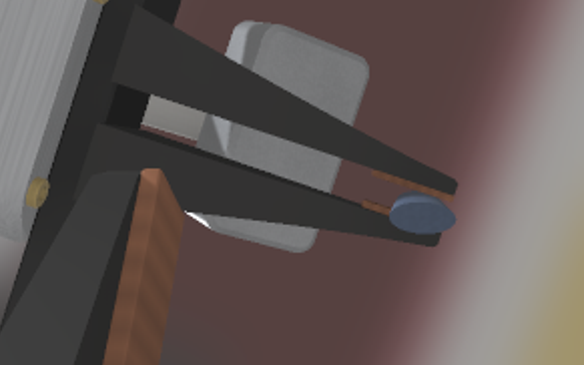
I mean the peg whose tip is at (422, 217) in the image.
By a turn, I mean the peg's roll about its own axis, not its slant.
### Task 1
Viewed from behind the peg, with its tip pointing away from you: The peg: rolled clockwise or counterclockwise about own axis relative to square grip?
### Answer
Clockwise
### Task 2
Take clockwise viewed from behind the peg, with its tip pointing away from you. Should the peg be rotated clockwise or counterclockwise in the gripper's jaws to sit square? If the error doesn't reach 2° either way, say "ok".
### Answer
Counterclockwise
